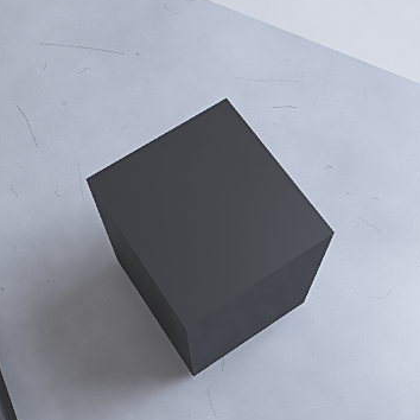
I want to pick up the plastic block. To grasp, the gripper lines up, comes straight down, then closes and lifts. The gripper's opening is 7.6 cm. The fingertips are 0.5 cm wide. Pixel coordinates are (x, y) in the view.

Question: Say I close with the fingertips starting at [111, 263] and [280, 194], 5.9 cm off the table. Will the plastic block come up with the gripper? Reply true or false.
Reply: true
